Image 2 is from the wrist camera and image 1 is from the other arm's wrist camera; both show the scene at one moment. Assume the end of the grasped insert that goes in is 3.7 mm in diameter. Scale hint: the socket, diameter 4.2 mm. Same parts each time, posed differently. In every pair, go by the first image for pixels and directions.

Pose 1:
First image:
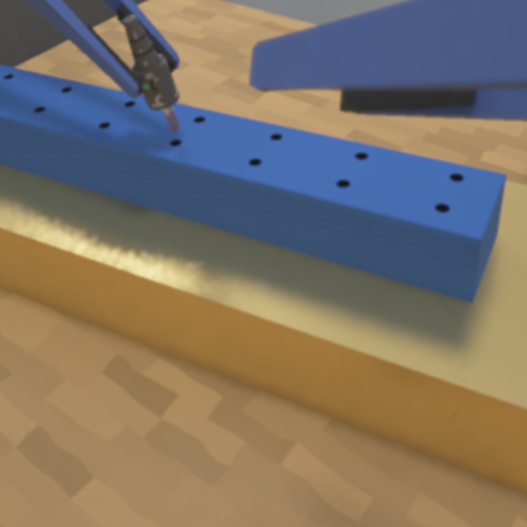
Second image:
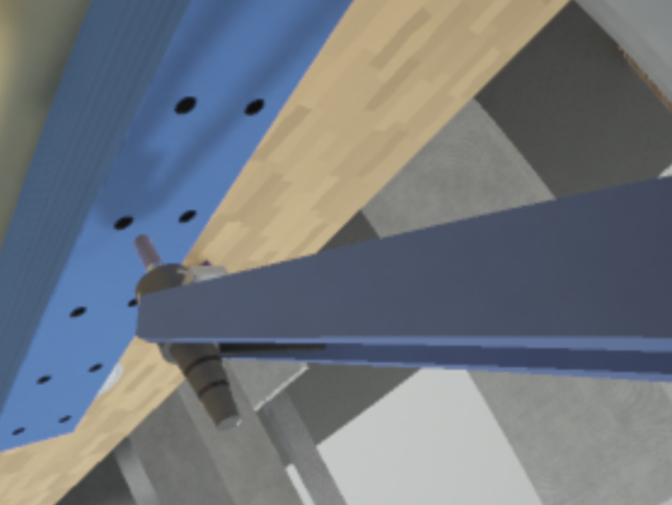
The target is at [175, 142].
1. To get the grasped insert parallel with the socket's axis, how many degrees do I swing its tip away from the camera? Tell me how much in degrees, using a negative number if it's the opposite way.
-3

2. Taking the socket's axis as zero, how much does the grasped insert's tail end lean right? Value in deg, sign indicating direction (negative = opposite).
-11

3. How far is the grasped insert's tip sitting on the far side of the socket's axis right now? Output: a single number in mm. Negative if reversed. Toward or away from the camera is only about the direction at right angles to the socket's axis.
1.4

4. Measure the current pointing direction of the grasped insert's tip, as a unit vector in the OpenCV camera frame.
[0.26, 0.75, 0.61]

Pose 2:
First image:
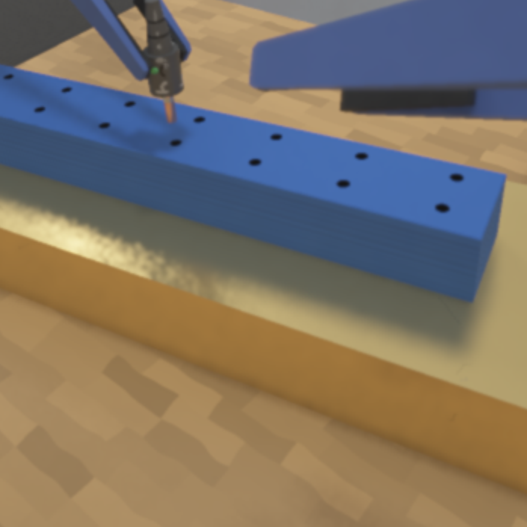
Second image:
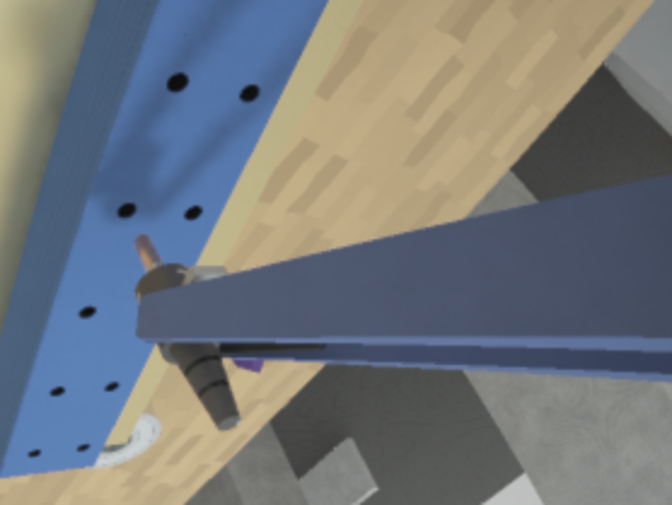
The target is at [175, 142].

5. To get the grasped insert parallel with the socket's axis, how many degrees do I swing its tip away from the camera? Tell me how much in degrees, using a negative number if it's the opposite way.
0

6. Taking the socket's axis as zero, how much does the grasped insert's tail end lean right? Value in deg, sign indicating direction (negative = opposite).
0

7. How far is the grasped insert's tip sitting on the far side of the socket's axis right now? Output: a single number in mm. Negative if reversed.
0.0

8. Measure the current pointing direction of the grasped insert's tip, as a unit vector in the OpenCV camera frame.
[0.08, 0.82, 0.57]

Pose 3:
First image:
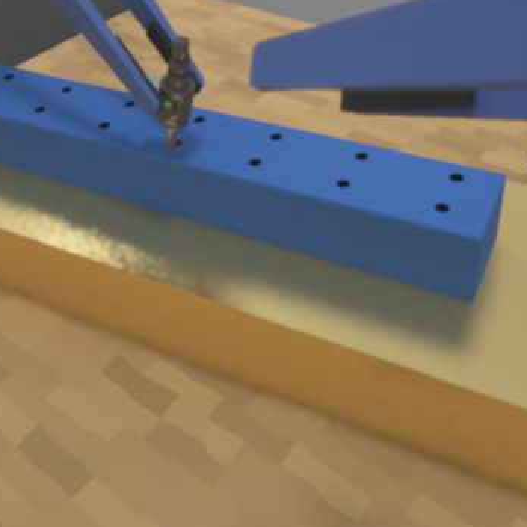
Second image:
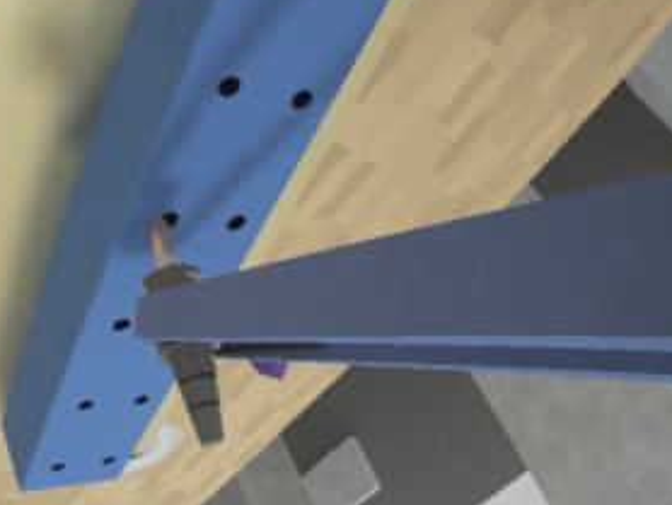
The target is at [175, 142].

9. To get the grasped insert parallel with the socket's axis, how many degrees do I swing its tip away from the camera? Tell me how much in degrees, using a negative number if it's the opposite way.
-10

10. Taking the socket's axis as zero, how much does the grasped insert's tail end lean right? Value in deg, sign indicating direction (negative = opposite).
12

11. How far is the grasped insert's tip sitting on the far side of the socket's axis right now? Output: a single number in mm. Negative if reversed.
-2.4

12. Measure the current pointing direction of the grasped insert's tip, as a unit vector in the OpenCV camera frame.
[-0.16, 0.73, 0.67]

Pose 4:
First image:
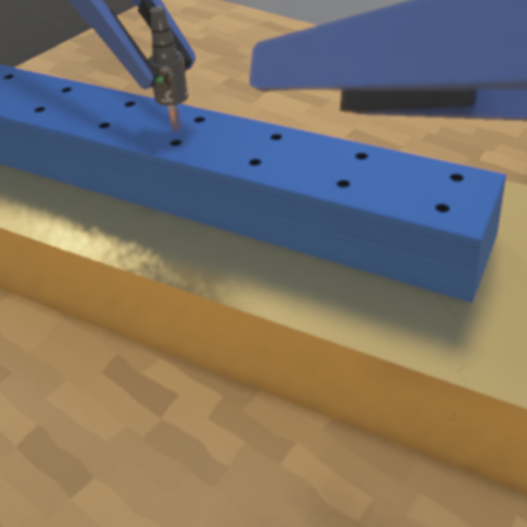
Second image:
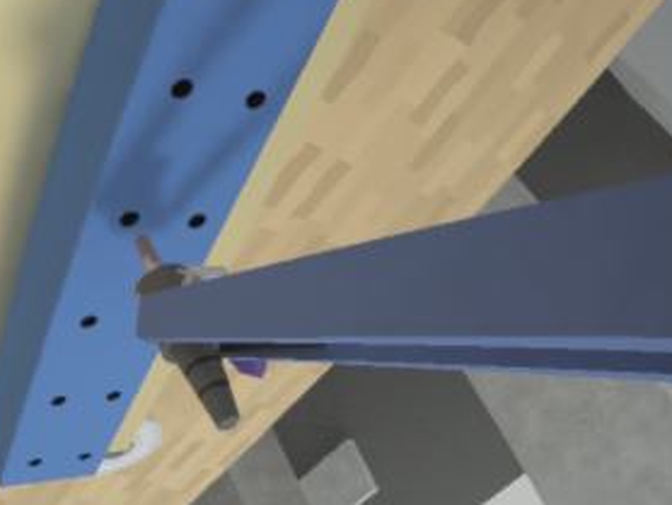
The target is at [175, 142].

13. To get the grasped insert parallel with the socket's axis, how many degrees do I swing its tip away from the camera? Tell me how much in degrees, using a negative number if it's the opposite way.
0

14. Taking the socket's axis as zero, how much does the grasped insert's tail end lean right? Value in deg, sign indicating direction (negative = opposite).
0

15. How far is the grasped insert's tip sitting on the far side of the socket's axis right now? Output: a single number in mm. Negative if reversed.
0.3

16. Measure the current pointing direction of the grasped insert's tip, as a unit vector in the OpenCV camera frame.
[0.08, 0.82, 0.57]

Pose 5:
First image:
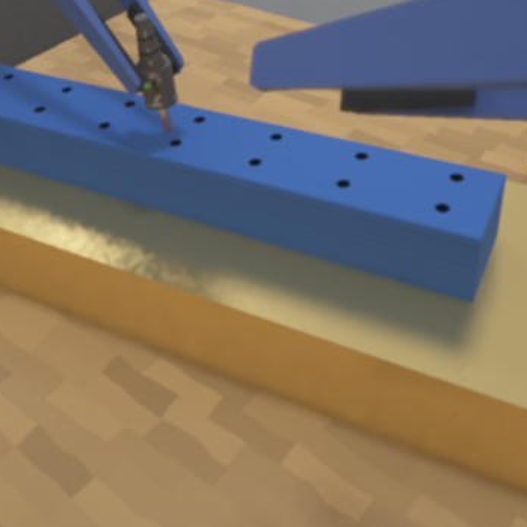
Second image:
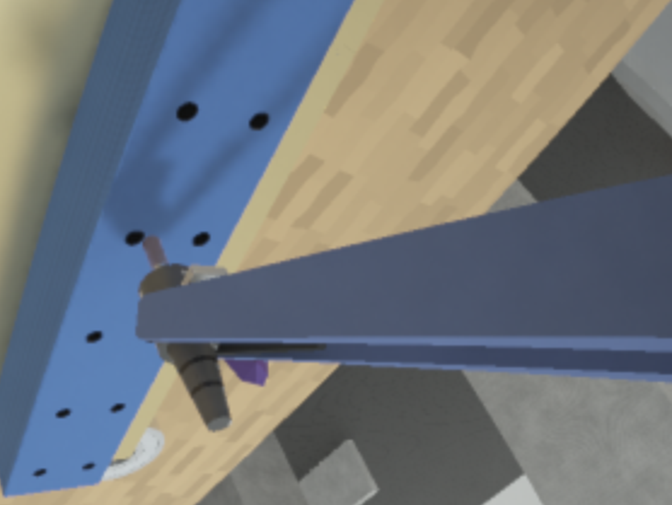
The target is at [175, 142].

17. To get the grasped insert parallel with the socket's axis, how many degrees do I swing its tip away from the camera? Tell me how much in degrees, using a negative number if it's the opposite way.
-4

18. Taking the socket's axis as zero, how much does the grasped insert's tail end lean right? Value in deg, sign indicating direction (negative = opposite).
-3

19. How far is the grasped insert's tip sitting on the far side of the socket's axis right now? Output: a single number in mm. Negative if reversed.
2.6

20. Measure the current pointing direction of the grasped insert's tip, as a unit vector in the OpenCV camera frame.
[0.12, 0.77, 0.63]

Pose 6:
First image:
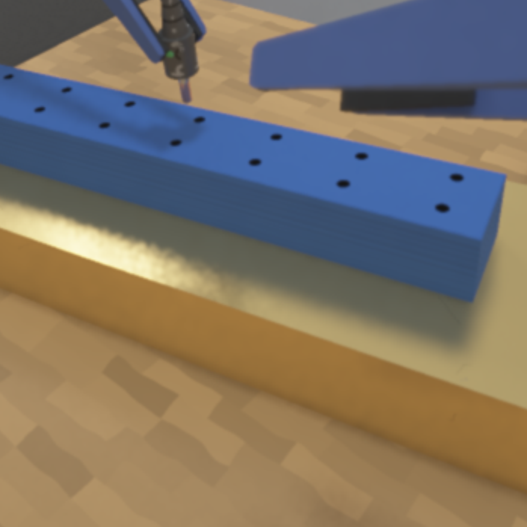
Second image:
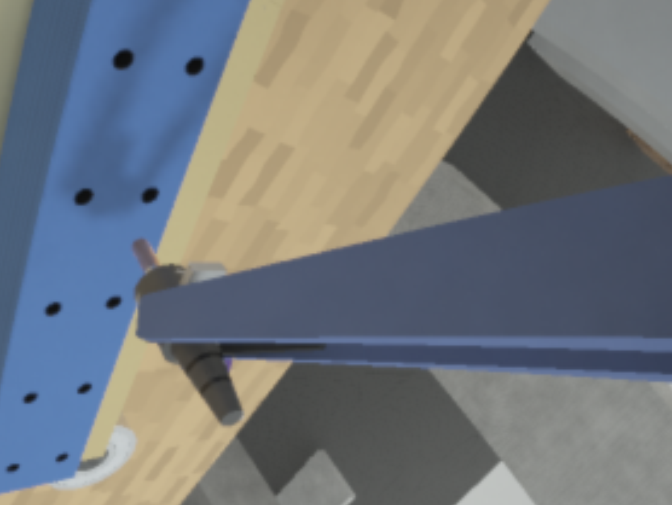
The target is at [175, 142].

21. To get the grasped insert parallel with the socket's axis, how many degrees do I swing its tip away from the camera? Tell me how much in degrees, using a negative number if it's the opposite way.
-5

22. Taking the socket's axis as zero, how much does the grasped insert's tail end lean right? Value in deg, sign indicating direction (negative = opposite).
-1

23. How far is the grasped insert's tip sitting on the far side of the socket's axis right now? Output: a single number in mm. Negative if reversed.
4.1

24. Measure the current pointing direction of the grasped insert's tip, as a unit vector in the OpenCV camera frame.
[0.09, 0.76, 0.64]
